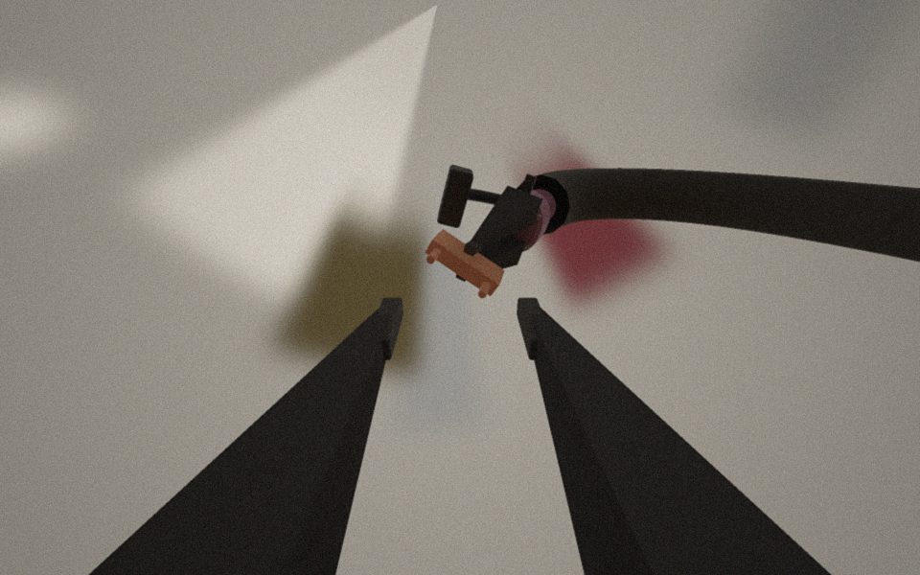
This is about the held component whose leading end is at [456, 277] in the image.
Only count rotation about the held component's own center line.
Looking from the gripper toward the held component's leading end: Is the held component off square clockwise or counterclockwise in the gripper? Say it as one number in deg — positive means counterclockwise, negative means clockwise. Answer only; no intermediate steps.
15

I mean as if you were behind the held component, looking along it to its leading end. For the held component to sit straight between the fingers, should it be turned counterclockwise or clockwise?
clockwise
